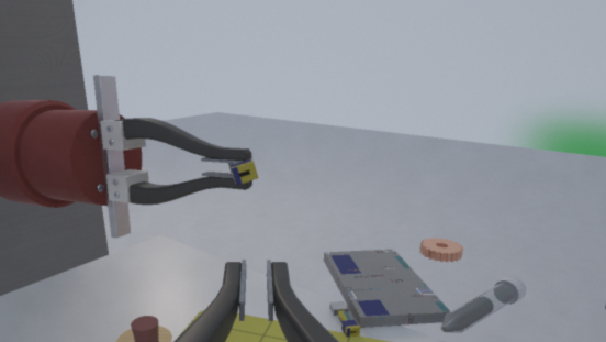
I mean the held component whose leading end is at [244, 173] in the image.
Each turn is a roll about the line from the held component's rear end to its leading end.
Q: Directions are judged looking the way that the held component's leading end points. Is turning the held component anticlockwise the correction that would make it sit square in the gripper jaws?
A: yes
